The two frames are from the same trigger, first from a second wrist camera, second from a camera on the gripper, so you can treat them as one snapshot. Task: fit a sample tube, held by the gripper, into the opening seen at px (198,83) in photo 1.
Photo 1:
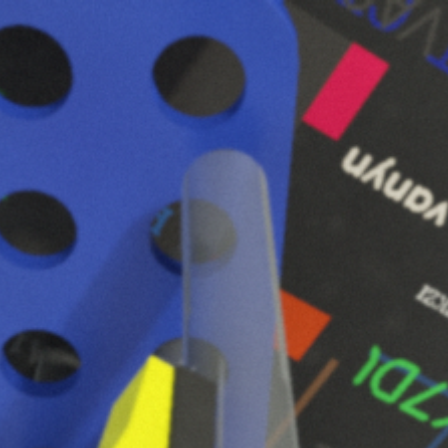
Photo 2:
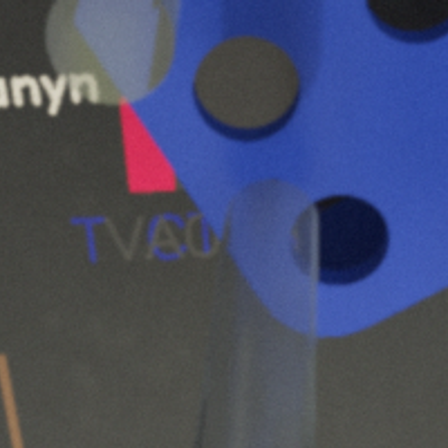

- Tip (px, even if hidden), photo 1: [224, 186]
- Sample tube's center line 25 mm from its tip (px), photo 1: [228, 252]
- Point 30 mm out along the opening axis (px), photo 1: [193, 149]
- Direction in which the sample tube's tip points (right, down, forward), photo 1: [-0.04, -0.65, 0.76]
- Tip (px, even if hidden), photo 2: [271, 220]
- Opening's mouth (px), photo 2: [339, 241]
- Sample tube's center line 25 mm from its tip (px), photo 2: [266, 292]
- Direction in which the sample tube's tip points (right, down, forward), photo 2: [0.05, -0.63, 0.77]
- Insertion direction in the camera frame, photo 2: [0.00, -0.63, 0.78]
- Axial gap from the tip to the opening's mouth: 12 mm
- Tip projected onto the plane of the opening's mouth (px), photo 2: [270, 190]
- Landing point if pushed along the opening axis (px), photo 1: [225, 159]
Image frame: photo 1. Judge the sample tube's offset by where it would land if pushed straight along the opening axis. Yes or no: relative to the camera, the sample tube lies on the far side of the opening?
Yes
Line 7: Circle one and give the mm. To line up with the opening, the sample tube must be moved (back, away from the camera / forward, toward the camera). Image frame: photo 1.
Forward, toward the camera, 15 mm
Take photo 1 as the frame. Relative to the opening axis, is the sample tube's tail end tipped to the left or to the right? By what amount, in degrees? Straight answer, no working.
2.4 degrees right
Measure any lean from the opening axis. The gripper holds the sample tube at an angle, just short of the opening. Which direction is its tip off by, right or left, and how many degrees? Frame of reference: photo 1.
Left, 2.4 degrees
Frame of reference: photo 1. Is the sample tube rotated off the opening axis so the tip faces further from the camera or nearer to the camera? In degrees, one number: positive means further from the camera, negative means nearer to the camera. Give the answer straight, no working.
-1.3
